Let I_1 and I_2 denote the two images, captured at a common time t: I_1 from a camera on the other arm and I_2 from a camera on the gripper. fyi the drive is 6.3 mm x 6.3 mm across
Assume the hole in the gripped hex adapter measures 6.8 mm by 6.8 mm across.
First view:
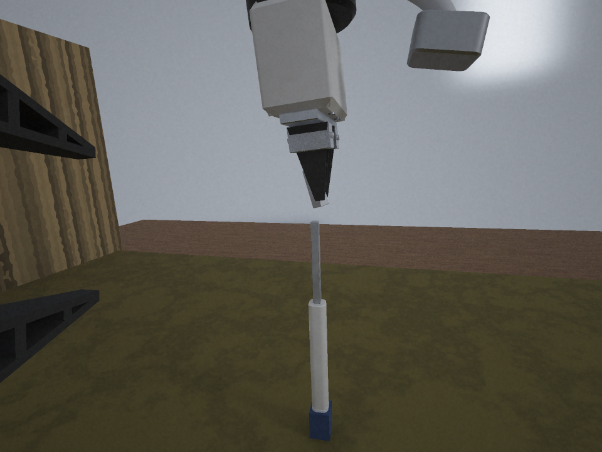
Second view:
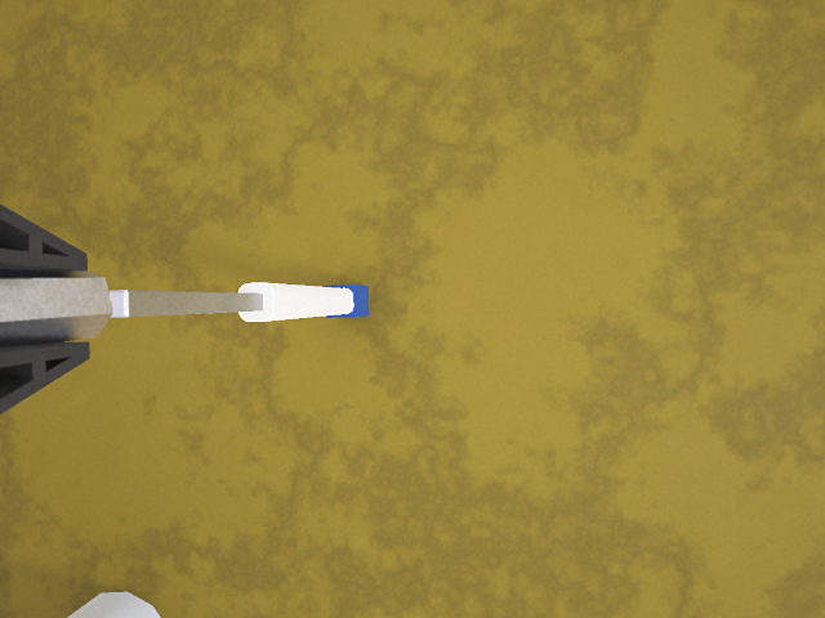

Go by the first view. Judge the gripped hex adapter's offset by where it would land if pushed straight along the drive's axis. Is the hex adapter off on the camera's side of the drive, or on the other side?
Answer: the camera's side
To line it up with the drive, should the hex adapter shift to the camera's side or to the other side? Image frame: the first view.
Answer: the other side
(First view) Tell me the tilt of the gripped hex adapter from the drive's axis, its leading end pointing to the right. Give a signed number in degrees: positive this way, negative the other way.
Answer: 14.5
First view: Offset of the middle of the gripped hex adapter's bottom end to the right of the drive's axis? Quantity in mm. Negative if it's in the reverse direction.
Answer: 5.1
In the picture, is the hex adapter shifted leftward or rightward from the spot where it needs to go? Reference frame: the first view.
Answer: It's shifted rightward.
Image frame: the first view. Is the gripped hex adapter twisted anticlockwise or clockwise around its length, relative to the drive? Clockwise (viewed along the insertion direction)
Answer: clockwise
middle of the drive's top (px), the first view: (314, 221)
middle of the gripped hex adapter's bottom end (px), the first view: (320, 205)
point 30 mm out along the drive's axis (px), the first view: (313, 183)
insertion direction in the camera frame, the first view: [0.04, 0.98, 0.22]
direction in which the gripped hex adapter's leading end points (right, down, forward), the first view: [0.29, 0.94, 0.20]
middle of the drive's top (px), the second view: (114, 303)
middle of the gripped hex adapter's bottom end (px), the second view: (90, 302)
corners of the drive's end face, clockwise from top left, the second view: (103, 292), (123, 291), (124, 315), (104, 315)
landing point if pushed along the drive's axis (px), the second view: (134, 302)
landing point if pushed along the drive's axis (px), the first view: (321, 221)
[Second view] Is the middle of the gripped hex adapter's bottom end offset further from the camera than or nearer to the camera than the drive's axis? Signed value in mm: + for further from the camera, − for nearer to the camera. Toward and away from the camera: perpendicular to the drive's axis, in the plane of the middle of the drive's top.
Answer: -5.2
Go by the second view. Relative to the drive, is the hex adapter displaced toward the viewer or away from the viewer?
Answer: Toward the viewer
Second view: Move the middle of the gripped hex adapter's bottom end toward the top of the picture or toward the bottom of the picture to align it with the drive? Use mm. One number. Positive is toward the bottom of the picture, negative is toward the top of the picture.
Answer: 0.3
